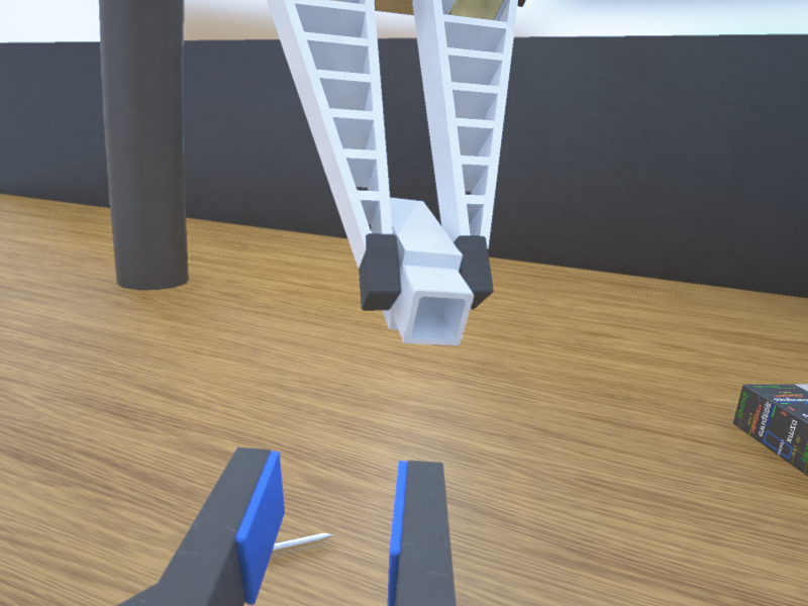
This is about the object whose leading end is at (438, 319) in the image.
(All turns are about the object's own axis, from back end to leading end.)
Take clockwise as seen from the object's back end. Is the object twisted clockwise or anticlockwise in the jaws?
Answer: Anticlockwise
